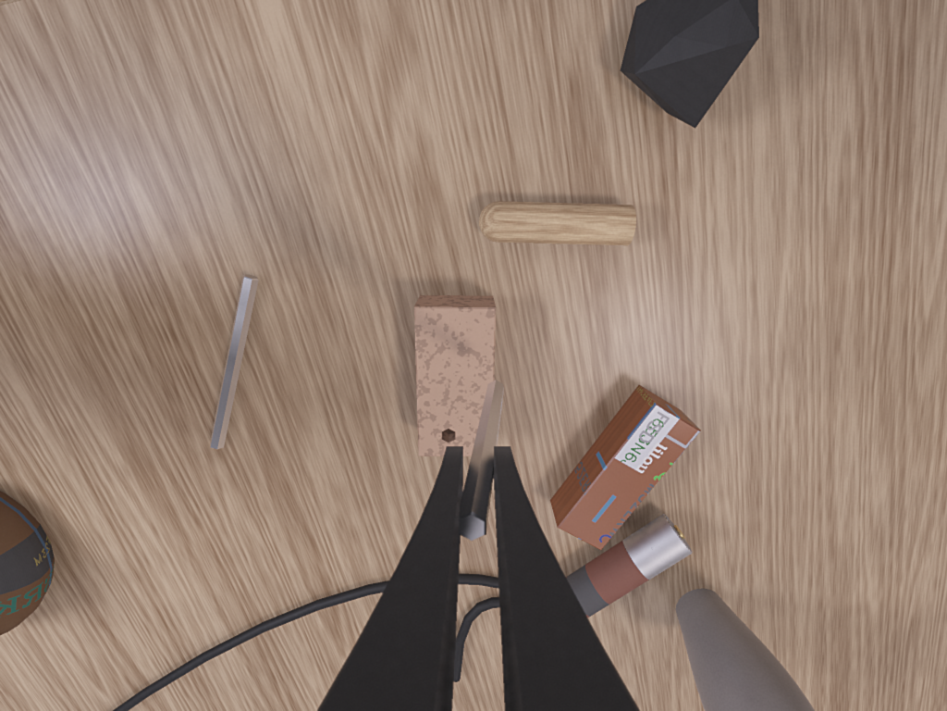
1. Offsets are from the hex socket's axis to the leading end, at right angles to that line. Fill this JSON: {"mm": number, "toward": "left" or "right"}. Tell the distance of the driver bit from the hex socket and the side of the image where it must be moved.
{"mm": 18.2, "toward": "left"}
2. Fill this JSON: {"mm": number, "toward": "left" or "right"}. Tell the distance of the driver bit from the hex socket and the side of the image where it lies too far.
{"mm": 18.2, "toward": "right"}
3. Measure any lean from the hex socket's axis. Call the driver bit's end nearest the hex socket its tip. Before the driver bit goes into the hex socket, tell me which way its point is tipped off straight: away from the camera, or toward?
Away
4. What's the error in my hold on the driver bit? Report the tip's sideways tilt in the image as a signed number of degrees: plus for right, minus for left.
6°
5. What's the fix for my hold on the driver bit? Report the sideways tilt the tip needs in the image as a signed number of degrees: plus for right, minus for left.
-6°
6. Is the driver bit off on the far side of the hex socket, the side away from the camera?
No
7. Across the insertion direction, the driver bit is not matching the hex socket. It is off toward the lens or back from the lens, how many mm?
Toward the lens, 30.9 mm.
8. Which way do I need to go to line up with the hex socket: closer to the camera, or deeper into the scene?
Deeper into the scene.
